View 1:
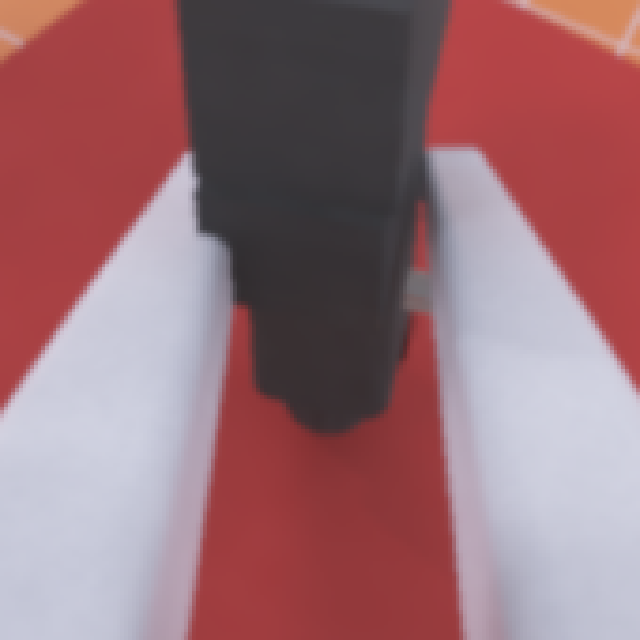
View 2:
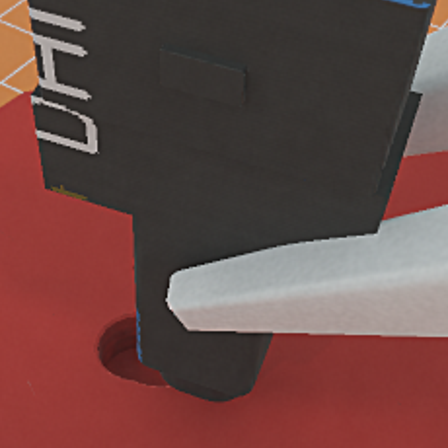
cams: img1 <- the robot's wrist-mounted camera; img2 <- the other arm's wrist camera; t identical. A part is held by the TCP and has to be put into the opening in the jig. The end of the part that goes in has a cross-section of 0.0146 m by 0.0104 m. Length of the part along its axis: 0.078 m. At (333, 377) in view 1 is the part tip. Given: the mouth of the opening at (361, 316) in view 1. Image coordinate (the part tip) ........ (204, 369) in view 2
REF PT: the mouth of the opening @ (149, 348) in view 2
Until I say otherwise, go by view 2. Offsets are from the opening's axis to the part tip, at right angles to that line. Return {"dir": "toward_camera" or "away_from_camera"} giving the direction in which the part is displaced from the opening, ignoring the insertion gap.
{"dir": "toward_camera"}
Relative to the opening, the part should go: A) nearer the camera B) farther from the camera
B
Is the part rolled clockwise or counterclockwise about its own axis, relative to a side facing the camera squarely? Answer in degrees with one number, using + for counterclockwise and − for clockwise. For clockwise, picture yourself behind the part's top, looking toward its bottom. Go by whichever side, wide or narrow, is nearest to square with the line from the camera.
-16
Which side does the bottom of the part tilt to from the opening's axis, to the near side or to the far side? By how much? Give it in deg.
Far side, 7°
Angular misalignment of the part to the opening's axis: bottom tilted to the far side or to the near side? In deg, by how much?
Far side, 7°
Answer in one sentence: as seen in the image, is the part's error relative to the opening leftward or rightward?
Its error is rightward.
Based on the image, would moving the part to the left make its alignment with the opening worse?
No
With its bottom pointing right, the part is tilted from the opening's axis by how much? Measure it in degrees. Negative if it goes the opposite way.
-2
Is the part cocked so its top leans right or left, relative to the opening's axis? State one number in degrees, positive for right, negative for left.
+2
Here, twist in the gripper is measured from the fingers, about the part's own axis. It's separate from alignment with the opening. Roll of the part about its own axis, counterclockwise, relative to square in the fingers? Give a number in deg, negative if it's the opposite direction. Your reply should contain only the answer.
-12
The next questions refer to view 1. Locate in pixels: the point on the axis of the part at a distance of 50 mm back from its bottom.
(340, 85)
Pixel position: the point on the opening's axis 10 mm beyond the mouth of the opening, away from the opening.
(373, 264)
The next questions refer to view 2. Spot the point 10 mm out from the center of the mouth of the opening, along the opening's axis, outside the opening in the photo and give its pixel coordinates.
(146, 307)
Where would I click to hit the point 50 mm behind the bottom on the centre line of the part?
(223, 138)
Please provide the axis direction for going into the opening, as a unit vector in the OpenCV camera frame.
[0.03, 0.64, 0.77]
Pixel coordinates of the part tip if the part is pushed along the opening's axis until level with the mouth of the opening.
(205, 372)
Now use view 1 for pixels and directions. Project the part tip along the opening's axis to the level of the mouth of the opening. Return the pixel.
(332, 382)
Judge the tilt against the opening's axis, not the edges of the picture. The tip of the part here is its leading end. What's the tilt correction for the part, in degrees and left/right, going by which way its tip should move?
5° left
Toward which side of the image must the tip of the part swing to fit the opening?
Left
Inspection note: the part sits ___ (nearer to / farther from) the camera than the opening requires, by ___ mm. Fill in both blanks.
Nearer to, 10 mm
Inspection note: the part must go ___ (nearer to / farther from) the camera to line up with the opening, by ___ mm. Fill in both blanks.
Farther from, 10 mm
